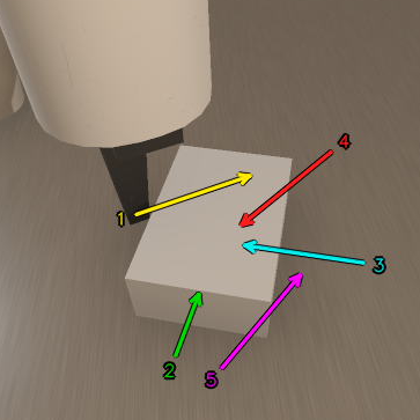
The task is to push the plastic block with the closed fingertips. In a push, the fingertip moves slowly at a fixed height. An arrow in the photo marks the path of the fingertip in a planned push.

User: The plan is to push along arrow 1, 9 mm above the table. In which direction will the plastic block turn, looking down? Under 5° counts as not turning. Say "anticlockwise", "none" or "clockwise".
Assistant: clockwise
